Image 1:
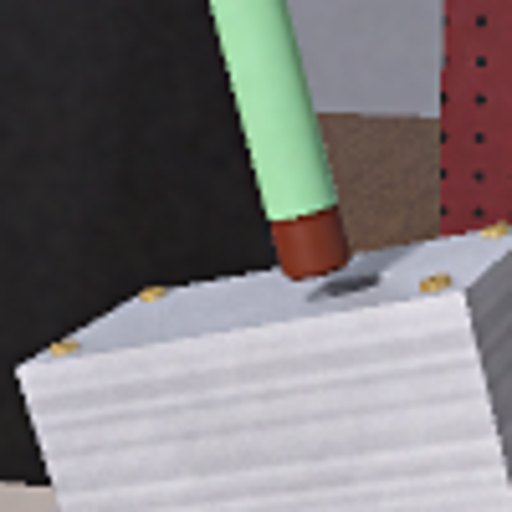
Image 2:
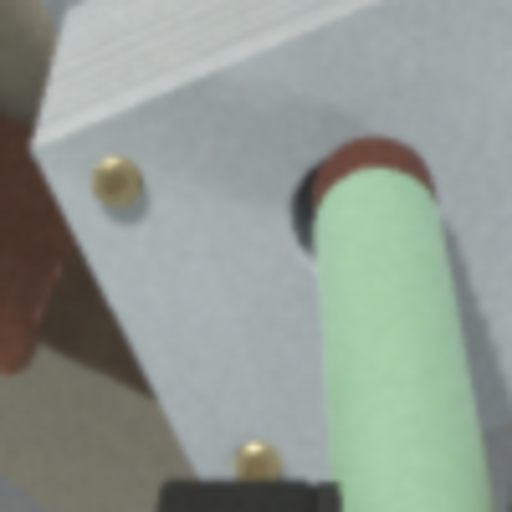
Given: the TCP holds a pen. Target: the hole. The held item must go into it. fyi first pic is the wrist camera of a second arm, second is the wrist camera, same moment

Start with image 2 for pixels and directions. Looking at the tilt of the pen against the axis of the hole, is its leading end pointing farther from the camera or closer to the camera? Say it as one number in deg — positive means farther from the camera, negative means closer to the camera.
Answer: 0
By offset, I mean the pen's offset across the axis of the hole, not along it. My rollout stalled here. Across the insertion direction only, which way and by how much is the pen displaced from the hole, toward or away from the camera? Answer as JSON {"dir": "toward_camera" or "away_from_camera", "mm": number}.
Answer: {"dir": "toward_camera", "mm": 4}
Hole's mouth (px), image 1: [347, 285]
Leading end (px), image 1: [319, 272]
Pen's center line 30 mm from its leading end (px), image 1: [265, 63]
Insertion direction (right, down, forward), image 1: [0.25, 0.93, 0.28]
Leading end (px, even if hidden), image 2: [373, 188]
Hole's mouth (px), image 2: [362, 219]
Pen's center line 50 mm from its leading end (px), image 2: [405, 453]
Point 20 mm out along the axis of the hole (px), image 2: [372, 310]
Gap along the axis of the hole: 3 mm
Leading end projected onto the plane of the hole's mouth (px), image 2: [371, 175]
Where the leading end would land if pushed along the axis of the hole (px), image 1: [325, 294]
